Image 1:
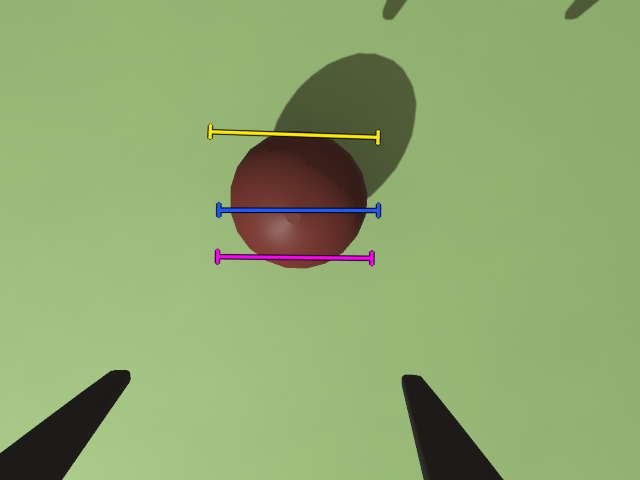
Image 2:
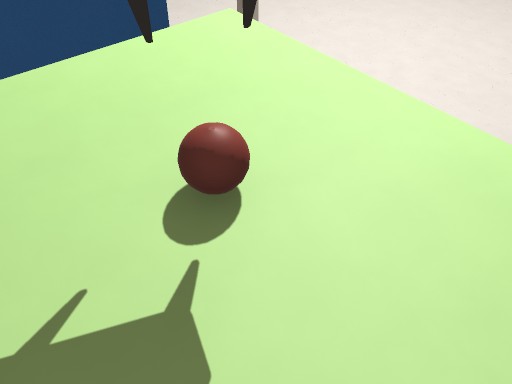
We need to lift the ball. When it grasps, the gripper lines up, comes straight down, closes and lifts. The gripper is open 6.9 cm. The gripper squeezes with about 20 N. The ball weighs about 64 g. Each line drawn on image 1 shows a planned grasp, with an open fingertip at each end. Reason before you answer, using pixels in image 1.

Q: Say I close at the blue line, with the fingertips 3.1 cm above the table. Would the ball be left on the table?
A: Open fingertips: (218, 210) and (378, 210)
Way in: clear.
The fingers overlap it by 2.7 cm from their tips.
Width at the pads: 5.8 cm
Once gripped, the pads press on it about 10° from head-on.
Weight: about 64 g
Center of mass: (298, 200), 0.4 cm horizontally from the middle of where it's gripped
The pads can hold that.
Answer: No.
